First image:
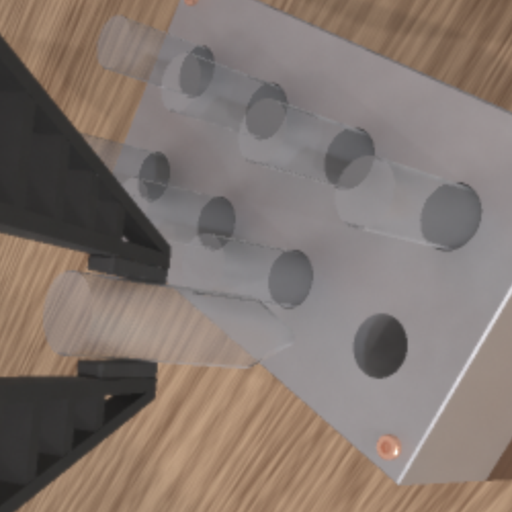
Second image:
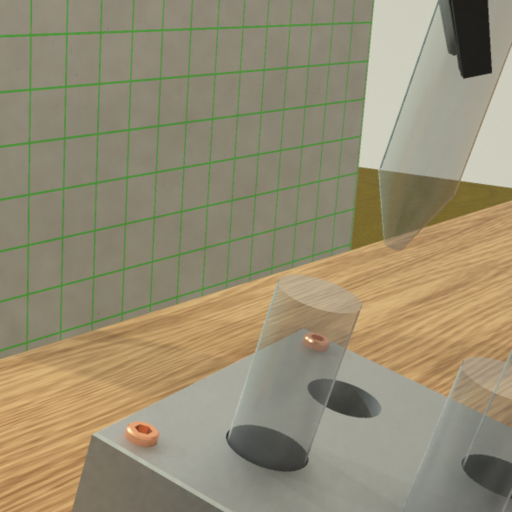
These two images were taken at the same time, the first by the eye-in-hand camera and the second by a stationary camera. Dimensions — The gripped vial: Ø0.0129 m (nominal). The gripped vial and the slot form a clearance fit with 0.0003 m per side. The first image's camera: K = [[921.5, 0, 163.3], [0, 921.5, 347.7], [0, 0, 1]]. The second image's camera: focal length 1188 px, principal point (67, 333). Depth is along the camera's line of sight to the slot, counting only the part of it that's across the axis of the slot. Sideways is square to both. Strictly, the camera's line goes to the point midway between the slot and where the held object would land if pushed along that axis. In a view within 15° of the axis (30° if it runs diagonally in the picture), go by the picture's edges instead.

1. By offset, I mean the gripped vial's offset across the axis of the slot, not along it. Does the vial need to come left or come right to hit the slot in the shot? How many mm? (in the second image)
Right, 1.0 mm
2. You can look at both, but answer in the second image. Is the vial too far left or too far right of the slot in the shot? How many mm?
Left, 1.0 mm
